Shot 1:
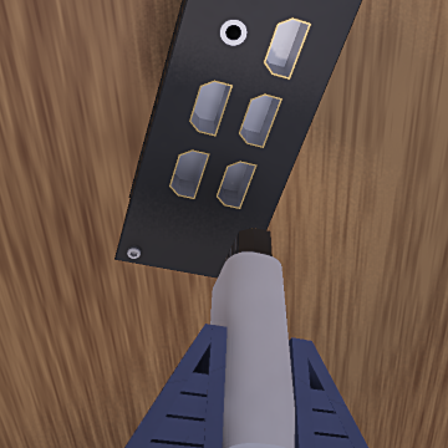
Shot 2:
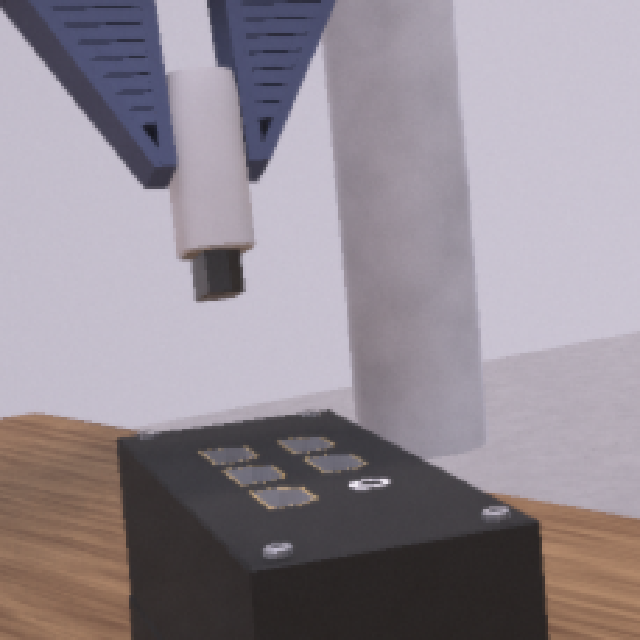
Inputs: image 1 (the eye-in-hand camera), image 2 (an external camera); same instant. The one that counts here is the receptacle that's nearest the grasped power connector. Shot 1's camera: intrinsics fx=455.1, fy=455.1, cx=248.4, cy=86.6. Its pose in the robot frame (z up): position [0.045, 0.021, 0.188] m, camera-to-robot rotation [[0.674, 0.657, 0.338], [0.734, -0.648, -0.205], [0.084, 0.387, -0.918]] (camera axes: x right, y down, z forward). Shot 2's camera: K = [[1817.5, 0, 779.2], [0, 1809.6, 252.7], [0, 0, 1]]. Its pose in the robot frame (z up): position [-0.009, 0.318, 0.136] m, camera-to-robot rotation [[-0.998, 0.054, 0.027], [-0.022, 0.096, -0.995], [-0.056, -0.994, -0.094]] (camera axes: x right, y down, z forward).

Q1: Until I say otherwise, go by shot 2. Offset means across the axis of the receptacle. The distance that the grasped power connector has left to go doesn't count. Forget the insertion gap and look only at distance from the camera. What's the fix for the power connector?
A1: Move it away from the camera.
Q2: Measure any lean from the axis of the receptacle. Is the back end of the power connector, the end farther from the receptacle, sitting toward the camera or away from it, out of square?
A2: Away from it
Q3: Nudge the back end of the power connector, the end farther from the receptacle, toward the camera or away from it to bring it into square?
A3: Toward the camera
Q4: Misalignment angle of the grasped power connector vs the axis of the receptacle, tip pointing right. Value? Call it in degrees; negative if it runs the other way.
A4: 1
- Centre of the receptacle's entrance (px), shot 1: [235, 184]
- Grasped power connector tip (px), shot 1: [245, 247]
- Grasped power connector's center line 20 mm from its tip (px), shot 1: [247, 327]
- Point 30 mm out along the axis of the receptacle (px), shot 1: [241, 253]
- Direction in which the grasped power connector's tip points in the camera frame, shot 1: [-0.02, -0.54, 0.84]
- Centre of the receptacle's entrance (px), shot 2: [229, 455]
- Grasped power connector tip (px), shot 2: [221, 296]
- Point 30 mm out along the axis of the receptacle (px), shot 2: [216, 304]
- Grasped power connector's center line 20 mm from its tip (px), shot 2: [209, 194]
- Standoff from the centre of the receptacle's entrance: 31.8 mm
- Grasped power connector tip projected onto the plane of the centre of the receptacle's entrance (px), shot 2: [234, 457]
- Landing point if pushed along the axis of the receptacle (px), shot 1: [237, 174]
